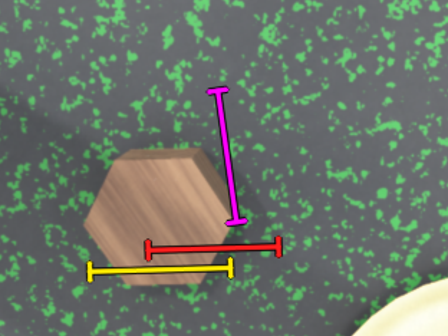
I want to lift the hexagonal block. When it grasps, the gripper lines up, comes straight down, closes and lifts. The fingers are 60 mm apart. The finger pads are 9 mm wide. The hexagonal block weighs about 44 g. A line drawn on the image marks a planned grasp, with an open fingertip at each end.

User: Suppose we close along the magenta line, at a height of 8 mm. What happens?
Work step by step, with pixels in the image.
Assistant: Open fingertips: [217, 90] and [236, 222]
Way in: a finger hits the hexagonal block at [222, 235].
Answer: A finger hits the hexagonal block on the way in.
